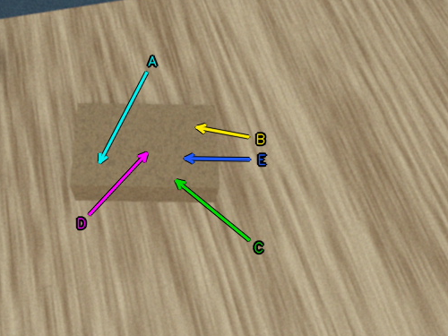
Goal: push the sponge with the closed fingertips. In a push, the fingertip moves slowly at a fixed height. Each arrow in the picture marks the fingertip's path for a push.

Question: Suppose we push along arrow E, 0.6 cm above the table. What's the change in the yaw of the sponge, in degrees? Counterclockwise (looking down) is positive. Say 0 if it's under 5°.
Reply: 0
